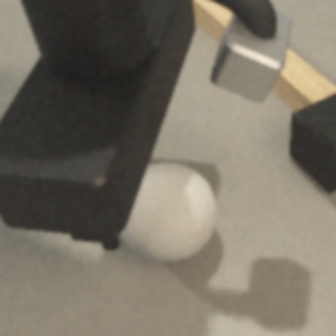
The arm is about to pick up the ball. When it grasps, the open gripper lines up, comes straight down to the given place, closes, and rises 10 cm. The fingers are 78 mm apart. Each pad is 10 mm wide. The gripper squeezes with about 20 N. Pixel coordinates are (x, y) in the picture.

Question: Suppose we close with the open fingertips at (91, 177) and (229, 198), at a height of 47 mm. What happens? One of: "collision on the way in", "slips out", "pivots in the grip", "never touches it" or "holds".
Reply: slips out
